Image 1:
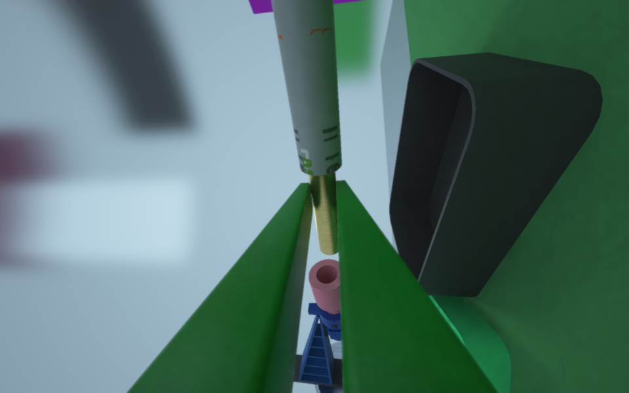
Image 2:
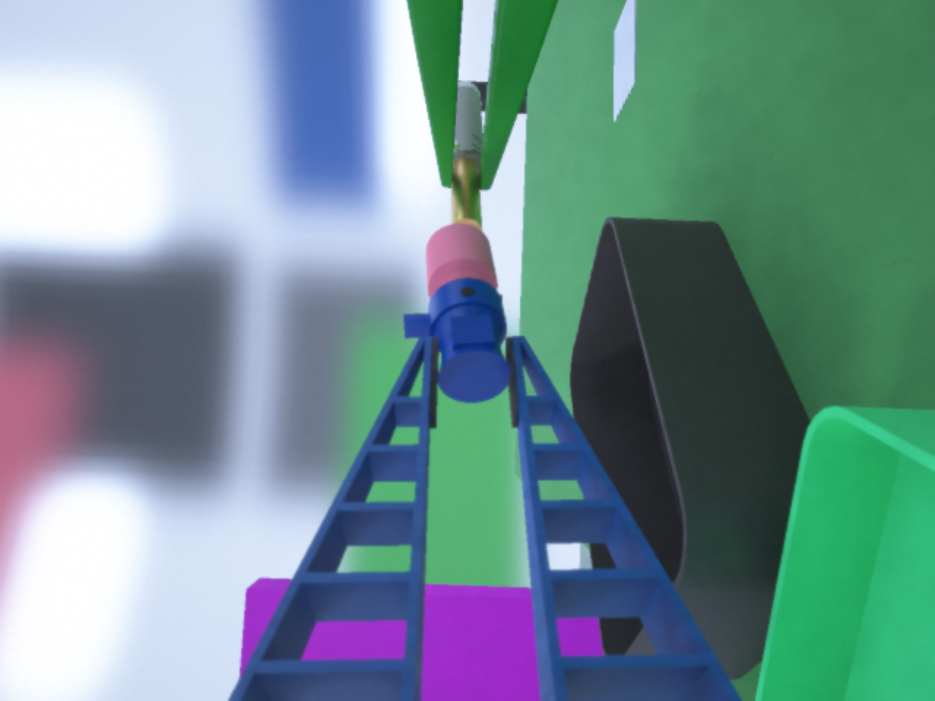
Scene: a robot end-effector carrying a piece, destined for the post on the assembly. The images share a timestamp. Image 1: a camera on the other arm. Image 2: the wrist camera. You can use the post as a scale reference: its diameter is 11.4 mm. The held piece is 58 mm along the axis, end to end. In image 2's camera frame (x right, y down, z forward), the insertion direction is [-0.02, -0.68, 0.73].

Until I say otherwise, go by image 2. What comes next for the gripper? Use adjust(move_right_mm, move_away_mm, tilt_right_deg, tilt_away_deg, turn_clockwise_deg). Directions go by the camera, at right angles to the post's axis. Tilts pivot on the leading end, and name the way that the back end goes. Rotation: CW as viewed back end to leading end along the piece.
adjust(2.9, 4.0, -4, 0, 0)
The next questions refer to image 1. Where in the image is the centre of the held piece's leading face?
[326, 274]
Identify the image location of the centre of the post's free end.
[330, 246]
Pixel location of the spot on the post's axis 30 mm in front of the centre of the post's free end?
[334, 281]
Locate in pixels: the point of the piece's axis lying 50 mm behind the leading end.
[338, 320]
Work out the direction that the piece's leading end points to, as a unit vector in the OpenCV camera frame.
[-0.19, -0.82, -0.54]
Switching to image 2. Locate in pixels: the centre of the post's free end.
[466, 232]
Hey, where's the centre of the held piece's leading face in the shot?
[458, 251]
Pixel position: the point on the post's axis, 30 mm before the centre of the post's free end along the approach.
[467, 283]
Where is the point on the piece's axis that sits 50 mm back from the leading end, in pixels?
[471, 356]
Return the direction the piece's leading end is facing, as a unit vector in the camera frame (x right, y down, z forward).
[-0.09, -0.68, 0.73]
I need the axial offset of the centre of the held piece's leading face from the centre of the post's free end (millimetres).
17.7 mm
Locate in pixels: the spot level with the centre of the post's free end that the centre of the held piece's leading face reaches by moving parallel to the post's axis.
[458, 222]
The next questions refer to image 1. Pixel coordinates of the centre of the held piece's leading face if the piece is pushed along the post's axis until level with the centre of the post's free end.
[323, 252]
